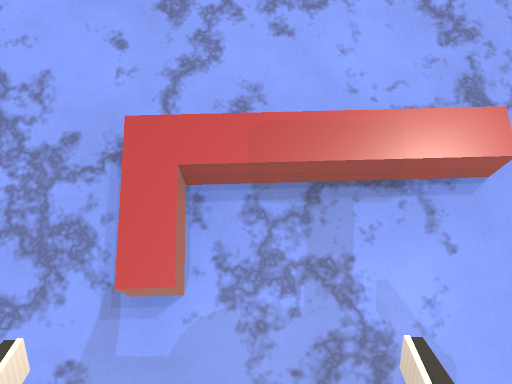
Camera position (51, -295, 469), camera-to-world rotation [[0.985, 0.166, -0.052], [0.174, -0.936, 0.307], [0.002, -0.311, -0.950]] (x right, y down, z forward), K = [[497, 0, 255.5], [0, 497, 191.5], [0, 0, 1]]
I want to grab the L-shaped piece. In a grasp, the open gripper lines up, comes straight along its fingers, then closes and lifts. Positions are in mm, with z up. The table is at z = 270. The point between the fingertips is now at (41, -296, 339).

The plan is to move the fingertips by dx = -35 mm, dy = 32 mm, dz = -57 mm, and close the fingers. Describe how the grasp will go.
It's held firmly, and lifts cleanly.
